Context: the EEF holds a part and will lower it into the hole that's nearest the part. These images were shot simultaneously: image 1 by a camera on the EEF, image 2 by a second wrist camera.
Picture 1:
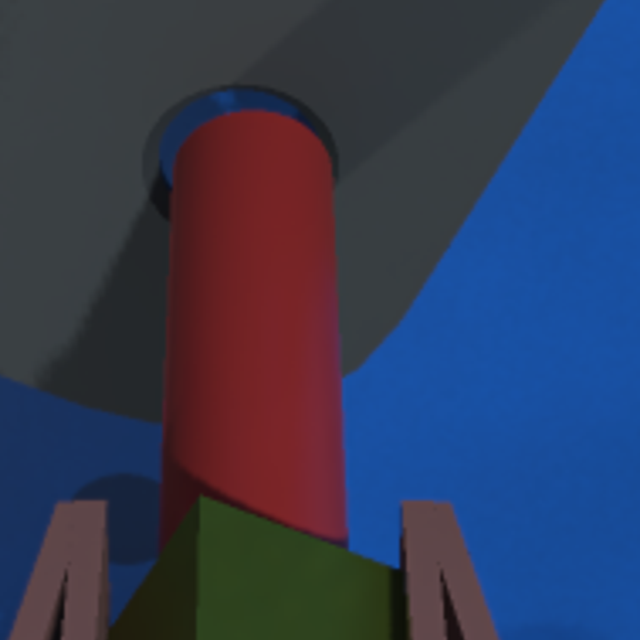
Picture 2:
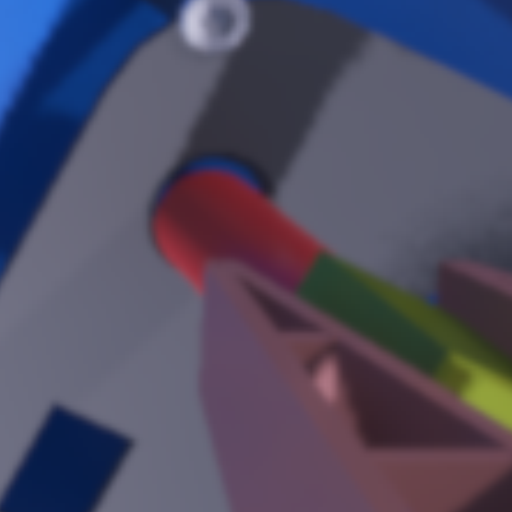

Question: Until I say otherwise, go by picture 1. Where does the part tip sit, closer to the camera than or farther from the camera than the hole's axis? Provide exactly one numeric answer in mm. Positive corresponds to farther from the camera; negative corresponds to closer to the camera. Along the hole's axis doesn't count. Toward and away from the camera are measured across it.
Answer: -0.3
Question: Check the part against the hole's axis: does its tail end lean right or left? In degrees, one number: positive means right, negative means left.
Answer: 0
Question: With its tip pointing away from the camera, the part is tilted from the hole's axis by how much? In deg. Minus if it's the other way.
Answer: -3
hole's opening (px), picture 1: (240, 167)
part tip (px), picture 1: (252, 175)
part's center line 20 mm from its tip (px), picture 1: (252, 391)
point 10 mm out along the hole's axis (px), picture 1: (239, 262)
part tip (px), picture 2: (208, 222)
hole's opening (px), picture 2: (213, 215)
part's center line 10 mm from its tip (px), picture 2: (241, 252)
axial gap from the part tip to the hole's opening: 1.4 mm
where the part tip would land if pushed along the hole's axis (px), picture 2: (204, 218)
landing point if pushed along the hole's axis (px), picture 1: (252, 163)
